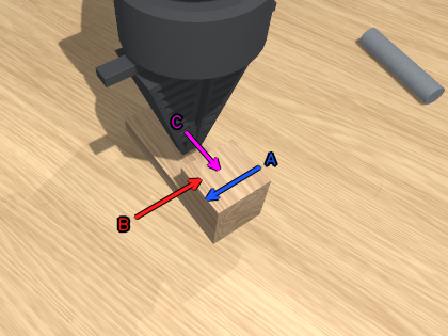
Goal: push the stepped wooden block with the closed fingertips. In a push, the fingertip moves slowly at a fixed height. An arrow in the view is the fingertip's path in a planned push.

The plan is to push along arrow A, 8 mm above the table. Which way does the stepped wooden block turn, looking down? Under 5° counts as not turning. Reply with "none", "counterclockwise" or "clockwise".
clockwise
